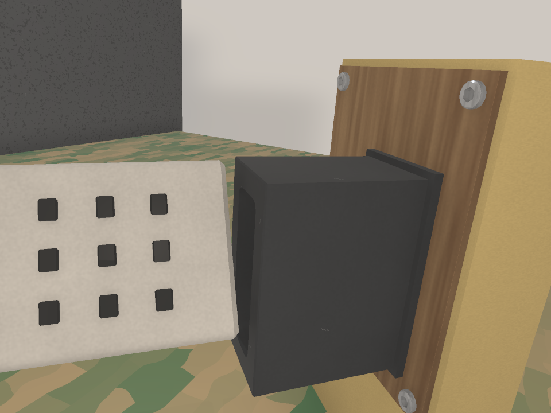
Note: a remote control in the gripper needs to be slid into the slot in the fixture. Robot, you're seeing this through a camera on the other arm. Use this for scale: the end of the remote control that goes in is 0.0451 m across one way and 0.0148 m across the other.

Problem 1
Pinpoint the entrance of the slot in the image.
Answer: x=243, y=273
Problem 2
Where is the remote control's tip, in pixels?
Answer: x=228, y=247
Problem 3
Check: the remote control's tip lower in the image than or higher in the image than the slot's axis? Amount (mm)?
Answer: higher, 7.1 mm
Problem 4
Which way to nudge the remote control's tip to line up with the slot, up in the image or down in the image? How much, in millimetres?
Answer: down, 7.1 mm
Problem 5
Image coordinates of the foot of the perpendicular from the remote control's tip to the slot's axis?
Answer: x=227, y=274
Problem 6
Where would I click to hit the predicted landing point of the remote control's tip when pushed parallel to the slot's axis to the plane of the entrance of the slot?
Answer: x=244, y=246
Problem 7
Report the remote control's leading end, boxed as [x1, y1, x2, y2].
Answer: [218, 164, 239, 333]
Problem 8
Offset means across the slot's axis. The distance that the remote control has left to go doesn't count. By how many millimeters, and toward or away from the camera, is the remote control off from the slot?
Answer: 3.6 mm toward the camera.
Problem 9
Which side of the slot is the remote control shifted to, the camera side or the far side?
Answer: The camera side, 3.6 mm.
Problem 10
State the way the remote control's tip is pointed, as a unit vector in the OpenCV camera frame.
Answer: [0.96, -0.05, 0.27]
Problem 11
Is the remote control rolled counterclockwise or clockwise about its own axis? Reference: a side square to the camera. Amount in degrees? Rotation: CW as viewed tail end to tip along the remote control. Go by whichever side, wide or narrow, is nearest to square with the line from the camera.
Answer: counterclockwise, 4°
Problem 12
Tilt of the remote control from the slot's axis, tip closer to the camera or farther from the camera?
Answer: closer
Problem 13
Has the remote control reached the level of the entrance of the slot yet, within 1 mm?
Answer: no
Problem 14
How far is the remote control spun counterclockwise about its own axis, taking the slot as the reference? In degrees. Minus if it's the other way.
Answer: 29
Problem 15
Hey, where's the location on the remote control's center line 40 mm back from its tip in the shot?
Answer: x=61, y=261
